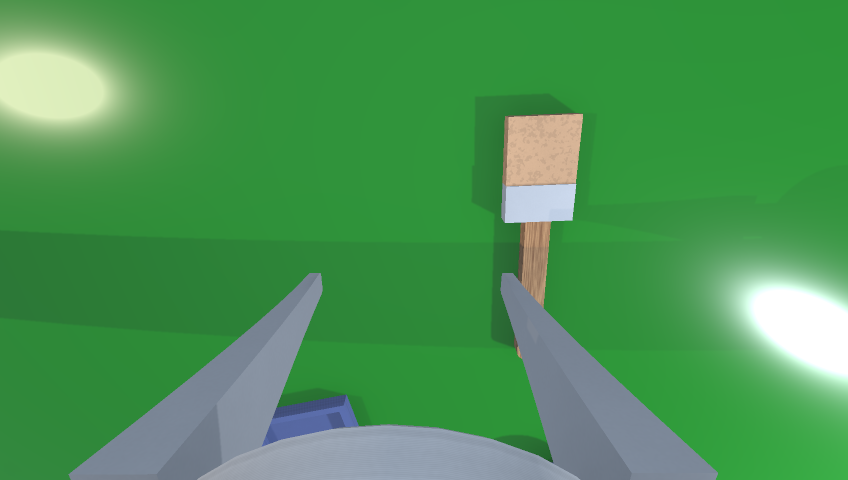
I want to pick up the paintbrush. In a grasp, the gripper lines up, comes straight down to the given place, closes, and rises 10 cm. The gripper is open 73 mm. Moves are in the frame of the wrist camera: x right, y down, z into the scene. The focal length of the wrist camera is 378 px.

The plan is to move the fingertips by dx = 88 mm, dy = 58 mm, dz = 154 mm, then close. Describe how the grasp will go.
It's held firmly, and lifts cleanly.

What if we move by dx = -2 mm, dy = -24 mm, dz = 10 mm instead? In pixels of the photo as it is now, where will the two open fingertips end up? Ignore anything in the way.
(323, 222) and (492, 223)

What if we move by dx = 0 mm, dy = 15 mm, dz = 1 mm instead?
(322, 318) and (500, 318)

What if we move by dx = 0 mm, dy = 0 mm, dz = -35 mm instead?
(292, 293) and (523, 293)

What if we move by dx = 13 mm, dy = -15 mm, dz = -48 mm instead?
(320, 247) and (581, 247)

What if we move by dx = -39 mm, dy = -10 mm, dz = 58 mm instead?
(279, 252) and (410, 252)

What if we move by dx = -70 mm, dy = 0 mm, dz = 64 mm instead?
(229, 269) and (357, 269)

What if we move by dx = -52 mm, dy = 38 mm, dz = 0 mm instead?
(192, 376) and (372, 376)

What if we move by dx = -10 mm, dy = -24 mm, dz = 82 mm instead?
(341, 228) and (458, 228)
